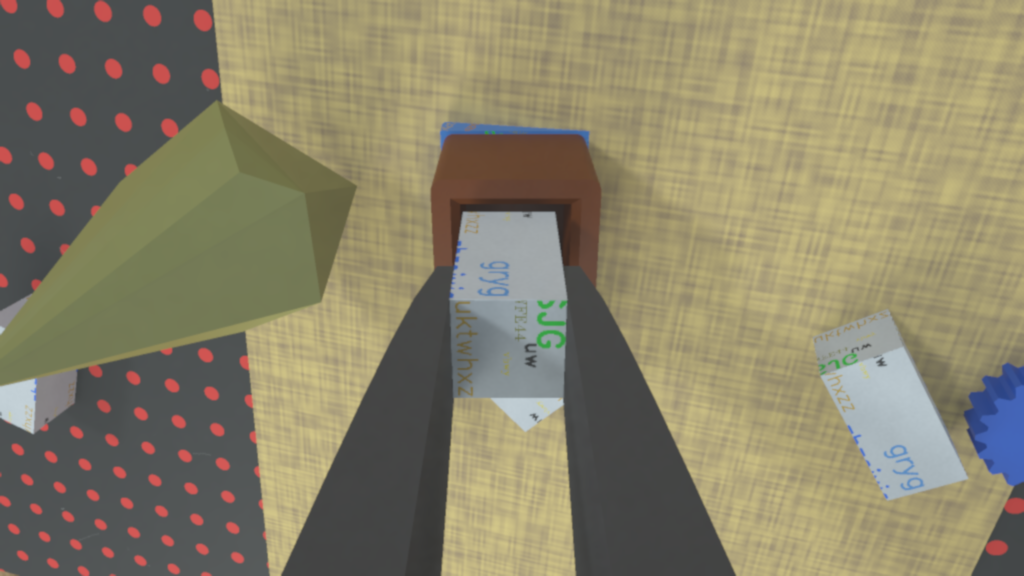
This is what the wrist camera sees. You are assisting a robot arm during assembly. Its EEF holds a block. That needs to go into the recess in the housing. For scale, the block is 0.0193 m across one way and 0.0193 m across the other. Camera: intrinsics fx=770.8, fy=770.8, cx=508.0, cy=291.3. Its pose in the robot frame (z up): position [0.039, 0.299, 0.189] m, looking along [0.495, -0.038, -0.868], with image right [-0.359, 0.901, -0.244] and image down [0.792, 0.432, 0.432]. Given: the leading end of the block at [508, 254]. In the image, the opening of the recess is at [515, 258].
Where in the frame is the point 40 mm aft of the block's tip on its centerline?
[508, 349]

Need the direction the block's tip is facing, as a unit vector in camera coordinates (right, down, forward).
[0.00, -0.45, 0.89]

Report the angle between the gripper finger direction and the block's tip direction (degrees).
6°

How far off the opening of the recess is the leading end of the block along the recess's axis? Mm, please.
1.3 mm

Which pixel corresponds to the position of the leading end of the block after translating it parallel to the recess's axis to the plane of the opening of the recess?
[508, 251]

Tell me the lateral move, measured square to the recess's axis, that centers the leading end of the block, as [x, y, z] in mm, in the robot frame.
[1.0, 1.9, -0.4]

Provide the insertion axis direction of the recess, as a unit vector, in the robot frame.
[0.09, -0.23, -0.97]

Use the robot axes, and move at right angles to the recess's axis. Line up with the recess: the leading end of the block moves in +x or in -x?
+x

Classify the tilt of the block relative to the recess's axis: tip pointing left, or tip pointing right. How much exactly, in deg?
0°

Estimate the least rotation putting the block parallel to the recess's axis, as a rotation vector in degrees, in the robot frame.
[0, 0, 0]

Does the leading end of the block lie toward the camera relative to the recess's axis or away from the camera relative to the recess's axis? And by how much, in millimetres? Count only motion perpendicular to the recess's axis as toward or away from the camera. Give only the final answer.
Toward, 1.7 mm
